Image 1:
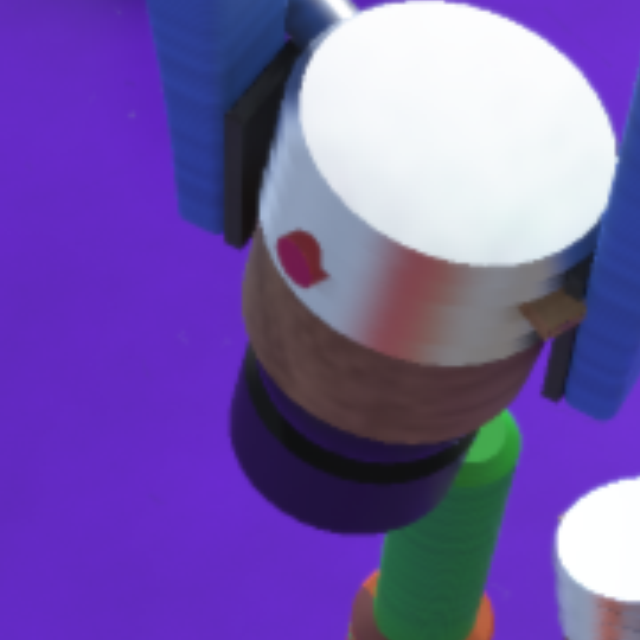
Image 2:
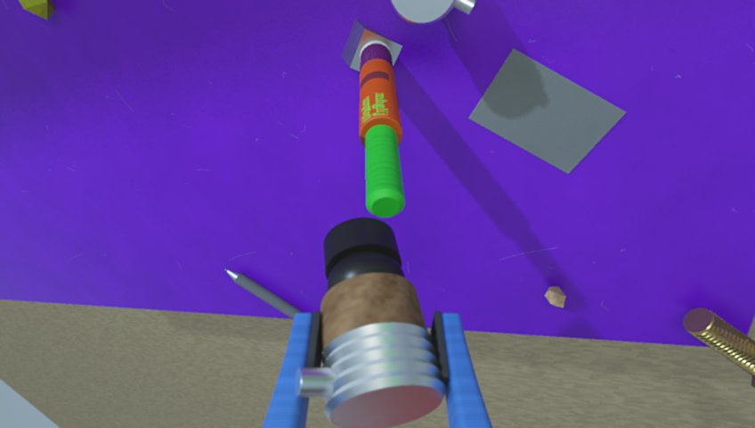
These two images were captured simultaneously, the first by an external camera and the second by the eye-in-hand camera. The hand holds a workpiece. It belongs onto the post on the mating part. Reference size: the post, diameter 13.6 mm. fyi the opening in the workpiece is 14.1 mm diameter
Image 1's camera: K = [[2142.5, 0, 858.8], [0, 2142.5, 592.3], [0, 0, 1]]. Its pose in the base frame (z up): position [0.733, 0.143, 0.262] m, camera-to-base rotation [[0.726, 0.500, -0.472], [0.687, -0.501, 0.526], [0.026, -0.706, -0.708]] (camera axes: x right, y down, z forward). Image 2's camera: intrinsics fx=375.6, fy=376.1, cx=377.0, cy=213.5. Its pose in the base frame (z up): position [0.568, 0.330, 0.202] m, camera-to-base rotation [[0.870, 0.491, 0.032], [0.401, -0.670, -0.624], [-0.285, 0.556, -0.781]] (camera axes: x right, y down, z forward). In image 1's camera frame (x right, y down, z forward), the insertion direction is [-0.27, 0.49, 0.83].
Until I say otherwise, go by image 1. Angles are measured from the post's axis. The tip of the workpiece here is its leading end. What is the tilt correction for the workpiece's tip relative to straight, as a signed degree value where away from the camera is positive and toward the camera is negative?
-3°

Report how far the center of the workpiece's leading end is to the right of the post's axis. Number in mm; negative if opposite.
-13

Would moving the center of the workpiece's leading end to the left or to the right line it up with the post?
right

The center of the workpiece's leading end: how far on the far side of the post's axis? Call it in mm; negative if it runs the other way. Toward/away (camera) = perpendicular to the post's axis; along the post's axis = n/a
-7

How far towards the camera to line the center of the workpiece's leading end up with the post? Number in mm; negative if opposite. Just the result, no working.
-7

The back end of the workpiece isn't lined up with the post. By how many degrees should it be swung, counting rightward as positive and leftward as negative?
-7°
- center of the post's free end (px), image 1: x=464, y=428
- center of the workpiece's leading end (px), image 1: x=347, y=433
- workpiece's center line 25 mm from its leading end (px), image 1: x=393, y=313
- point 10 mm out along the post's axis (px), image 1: x=475, y=378
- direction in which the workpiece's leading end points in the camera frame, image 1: [-0.38, 0.42, 0.82]
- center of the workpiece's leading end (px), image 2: x=359, y=242
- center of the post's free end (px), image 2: x=385, y=207
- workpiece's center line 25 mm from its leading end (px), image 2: x=369, y=303
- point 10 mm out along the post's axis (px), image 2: x=387, y=228
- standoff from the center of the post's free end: 6 mm
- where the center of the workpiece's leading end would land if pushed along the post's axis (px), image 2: x=359, y=231
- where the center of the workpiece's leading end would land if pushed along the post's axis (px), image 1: x=343, y=461
